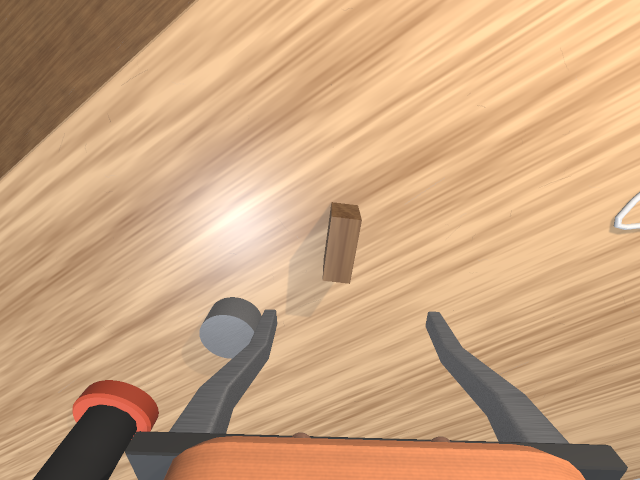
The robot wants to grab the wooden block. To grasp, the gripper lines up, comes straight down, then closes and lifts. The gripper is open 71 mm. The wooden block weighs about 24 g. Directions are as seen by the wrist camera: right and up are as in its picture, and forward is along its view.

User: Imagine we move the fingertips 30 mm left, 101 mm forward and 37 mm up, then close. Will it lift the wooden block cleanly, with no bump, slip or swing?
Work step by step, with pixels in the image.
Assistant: Open fingertips: (257, 240) and (344, 241)
Their height above the table: 13 mm
Way in: a finger hits the wooden block at (346, 246).
Answer: No

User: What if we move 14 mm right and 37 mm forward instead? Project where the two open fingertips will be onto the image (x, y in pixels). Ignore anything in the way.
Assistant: (308, 301) and (426, 302)

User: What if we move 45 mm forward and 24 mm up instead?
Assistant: (287, 261) and (400, 261)

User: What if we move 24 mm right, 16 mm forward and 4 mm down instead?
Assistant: (326, 317) and (462, 319)

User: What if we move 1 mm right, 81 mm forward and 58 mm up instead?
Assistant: (294, 212) and (388, 212)

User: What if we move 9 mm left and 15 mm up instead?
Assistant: (258, 285) and (407, 287)
